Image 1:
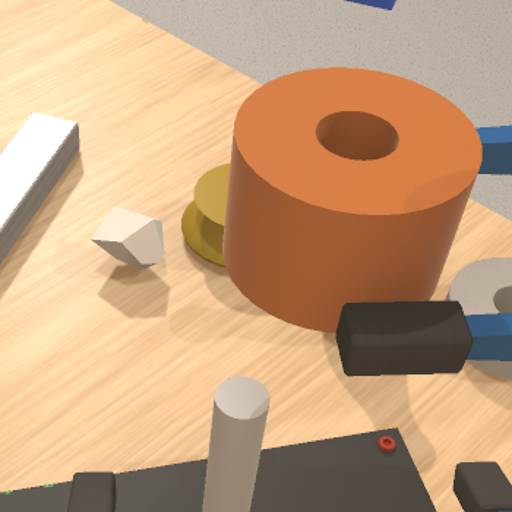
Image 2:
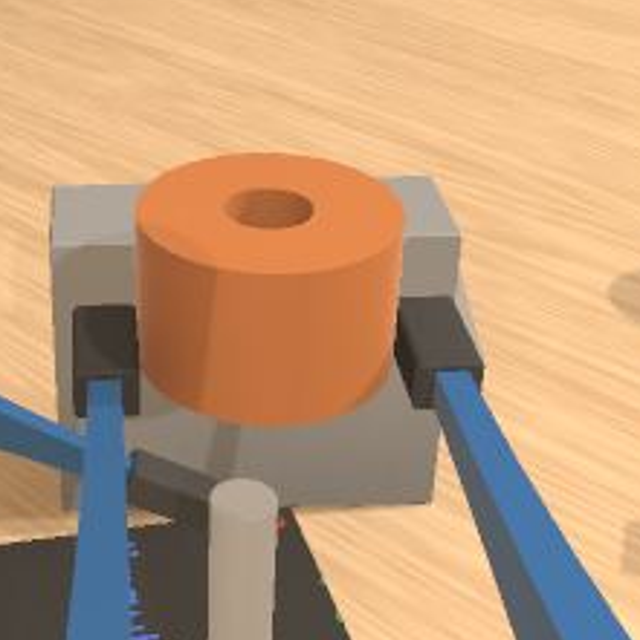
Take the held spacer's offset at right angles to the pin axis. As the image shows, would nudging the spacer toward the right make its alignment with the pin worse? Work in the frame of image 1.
Yes

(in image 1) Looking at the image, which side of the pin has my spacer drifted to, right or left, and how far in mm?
Right, 10.2 mm

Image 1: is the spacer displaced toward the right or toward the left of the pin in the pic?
toward the right

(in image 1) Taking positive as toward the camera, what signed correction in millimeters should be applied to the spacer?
+3.5 mm

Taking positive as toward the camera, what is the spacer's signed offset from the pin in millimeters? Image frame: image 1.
-3.5 mm

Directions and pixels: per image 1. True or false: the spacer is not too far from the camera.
False
